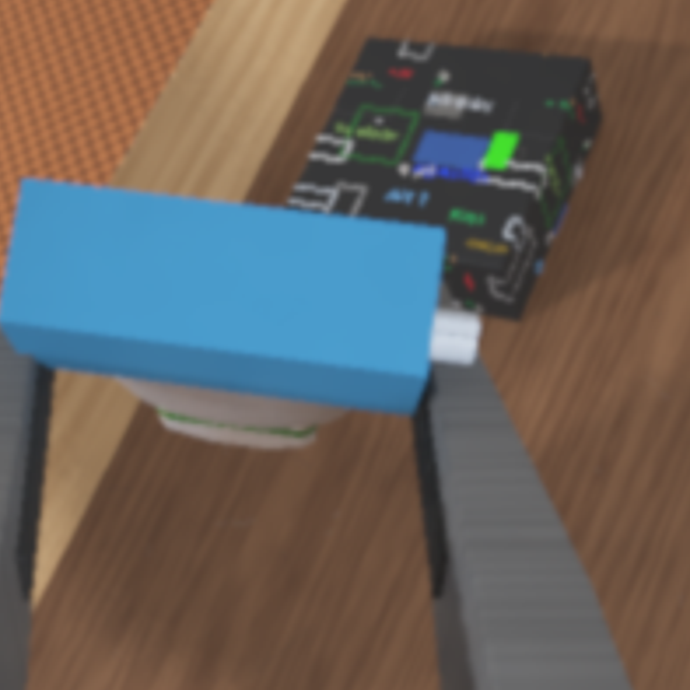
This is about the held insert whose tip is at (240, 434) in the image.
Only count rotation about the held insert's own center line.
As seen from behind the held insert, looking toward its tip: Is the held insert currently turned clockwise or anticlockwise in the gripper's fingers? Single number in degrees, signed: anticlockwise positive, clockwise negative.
-9
